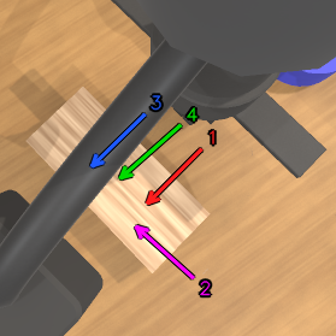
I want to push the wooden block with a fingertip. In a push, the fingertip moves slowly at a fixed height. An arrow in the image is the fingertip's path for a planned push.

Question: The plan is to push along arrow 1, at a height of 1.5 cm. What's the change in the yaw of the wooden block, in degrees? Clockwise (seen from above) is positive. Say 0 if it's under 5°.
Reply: 23
